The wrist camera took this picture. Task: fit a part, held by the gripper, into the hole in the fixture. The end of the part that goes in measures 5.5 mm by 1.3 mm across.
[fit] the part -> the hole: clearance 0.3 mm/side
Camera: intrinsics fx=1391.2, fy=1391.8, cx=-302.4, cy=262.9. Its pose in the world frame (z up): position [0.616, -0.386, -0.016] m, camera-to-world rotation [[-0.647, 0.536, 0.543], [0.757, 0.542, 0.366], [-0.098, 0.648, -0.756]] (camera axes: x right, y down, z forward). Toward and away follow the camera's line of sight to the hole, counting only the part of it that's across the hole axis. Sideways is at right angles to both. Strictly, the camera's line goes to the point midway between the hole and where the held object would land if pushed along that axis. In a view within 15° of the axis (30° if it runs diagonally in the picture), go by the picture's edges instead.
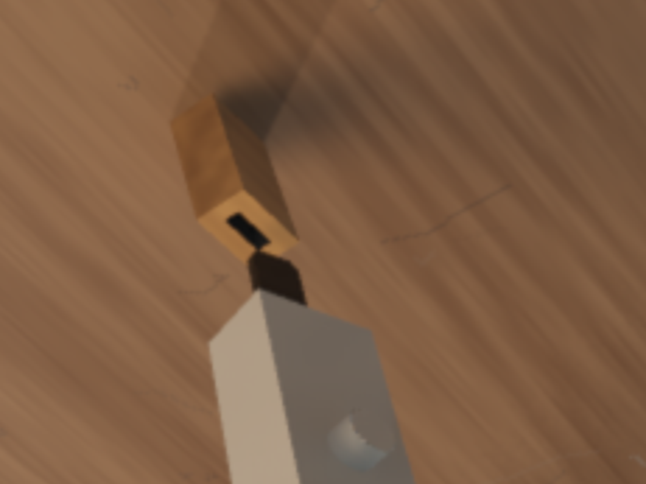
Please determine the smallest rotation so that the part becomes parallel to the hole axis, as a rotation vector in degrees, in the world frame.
[0, -4, 0]
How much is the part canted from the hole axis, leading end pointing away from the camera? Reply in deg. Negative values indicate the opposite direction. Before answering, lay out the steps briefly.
If it were straight, the part would be seen about 42° from end-on
It's seen about 44° from end-on
Its rear end leans 44 - 42 = 2° away from the camera, so its leading end points toward the camera
So: -2
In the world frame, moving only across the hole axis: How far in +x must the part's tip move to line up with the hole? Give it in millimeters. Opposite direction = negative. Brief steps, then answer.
Move right ≈ -1.3 mm, along [-0.92, 0.38, 0.00]
Move away from the camera ≈ -2.0 mm, along [0.38, 0.92, 0.00]
x: -1.3 × -0.92 + -2.0 × 0.38 = 0.4 mm
So: +0.4
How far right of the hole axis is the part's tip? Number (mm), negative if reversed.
+1.3
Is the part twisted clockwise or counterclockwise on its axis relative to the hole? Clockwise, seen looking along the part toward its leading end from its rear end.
counterclockwise
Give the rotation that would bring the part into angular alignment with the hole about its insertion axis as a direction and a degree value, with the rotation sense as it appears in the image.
clockwise 22 deg
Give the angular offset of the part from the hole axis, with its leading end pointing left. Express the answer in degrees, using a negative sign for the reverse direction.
-4
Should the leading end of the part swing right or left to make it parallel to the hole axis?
left
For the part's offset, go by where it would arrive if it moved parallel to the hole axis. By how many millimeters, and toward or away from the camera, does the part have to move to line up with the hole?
2.0 mm toward the camera.
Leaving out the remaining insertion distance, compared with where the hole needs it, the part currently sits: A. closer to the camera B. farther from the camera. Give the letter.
B
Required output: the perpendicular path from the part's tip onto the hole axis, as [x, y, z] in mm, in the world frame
[0.5, -2.4, 0.0]
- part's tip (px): (270,257)
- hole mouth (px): (248,231)
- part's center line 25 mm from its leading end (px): (311,438)
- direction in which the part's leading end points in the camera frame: [0.14, -0.68, 0.72]
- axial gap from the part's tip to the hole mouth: 2.9 mm
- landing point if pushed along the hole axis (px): (265,240)
